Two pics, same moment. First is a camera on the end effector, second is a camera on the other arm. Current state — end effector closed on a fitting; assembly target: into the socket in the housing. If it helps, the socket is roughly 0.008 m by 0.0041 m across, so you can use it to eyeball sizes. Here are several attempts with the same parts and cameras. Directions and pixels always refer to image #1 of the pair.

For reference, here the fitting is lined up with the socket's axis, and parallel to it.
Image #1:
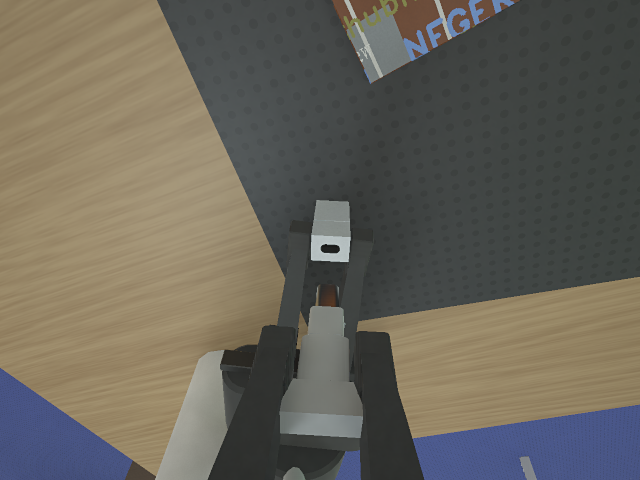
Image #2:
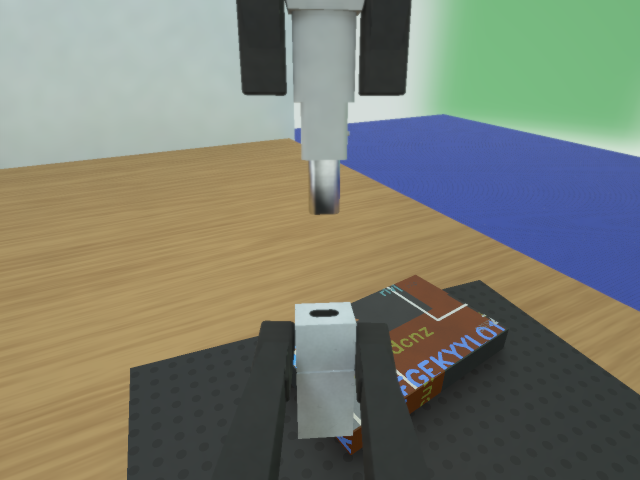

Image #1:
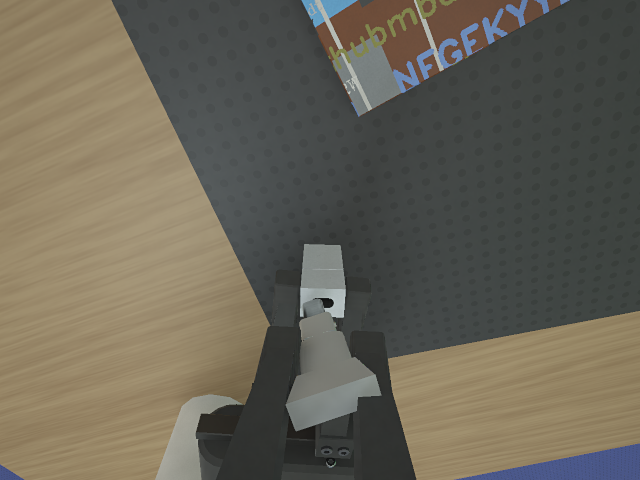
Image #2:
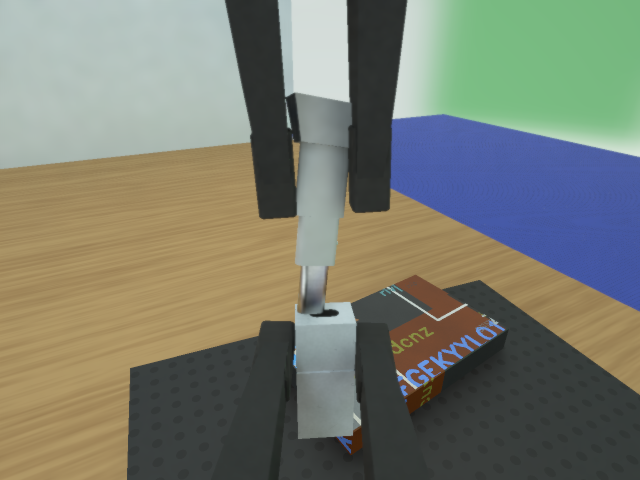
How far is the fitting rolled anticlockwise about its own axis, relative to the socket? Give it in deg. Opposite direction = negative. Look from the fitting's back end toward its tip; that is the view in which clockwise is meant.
18

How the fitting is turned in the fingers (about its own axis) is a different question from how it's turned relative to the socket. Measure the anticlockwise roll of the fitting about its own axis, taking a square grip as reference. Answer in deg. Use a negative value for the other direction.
19

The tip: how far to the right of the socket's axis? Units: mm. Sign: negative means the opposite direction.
-3.6
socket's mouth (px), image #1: (322, 303)
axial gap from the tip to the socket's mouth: 0.8 mm

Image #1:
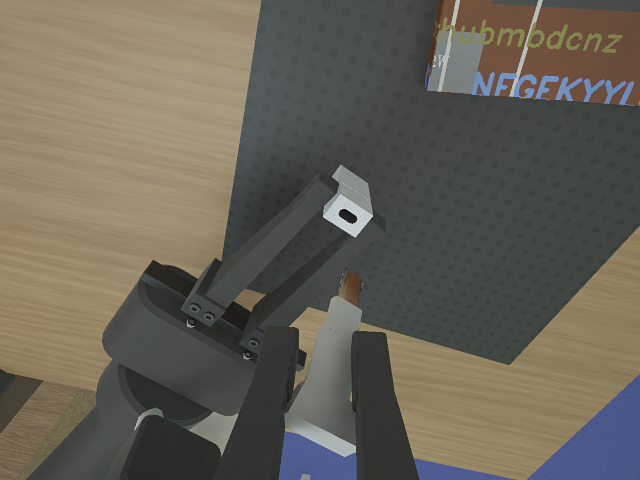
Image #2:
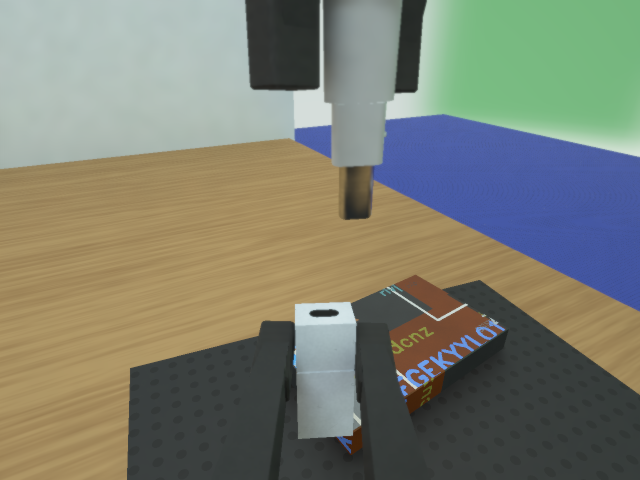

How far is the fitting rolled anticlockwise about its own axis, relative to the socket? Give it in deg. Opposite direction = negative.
1

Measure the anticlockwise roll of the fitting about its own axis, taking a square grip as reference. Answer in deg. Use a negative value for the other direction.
-30

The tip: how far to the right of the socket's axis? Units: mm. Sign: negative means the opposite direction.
0.9
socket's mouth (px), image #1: (348, 216)
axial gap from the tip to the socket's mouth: 28.4 mm

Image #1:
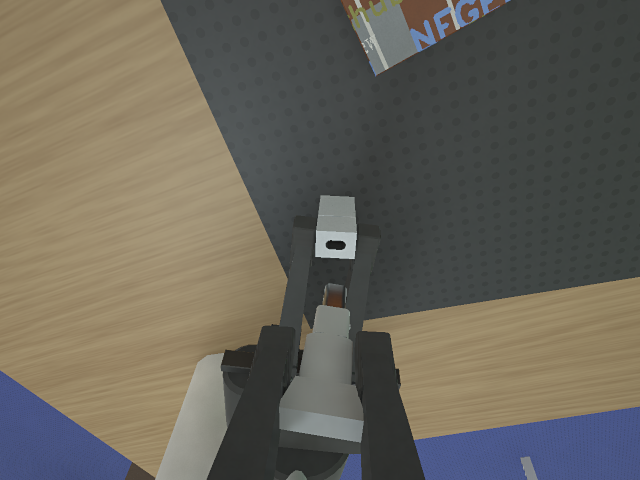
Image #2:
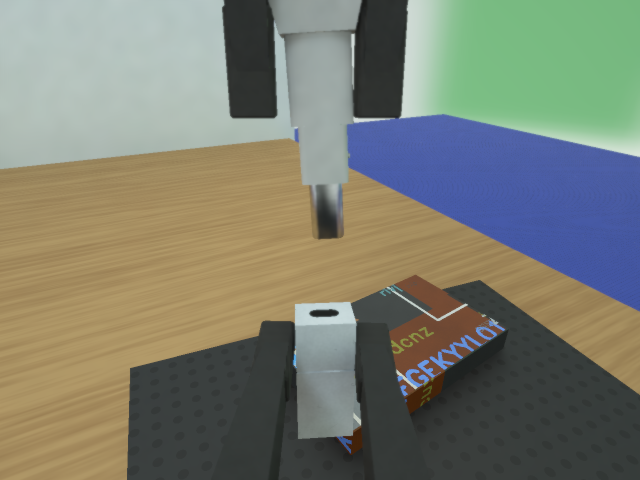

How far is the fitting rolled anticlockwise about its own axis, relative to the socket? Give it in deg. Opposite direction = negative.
-5

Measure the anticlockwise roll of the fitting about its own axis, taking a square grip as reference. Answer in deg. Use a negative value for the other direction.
-5

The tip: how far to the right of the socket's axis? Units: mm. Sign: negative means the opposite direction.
0.5
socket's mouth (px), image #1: (335, 245)
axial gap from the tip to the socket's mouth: 22.8 mm
